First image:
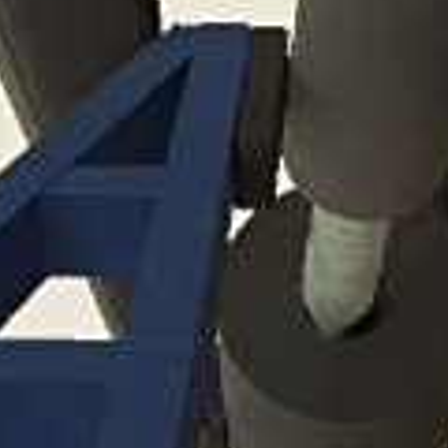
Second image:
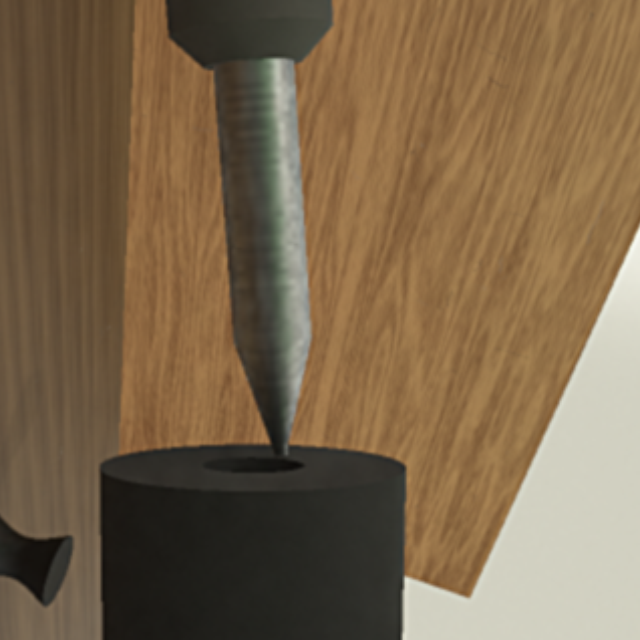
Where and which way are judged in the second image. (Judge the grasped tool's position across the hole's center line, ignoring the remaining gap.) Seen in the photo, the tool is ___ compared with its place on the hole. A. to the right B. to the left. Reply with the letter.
A

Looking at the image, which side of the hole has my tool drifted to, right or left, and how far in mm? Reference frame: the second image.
Right, 2 mm

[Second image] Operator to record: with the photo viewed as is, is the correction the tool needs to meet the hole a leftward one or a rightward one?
Leftward

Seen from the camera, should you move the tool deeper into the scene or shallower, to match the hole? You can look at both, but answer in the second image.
Shallower

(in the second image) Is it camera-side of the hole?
No.

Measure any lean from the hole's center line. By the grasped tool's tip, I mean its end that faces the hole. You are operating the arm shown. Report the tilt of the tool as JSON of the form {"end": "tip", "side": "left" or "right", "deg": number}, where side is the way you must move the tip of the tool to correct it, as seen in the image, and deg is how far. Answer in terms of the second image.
{"end": "tip", "side": "left", "deg": 4}
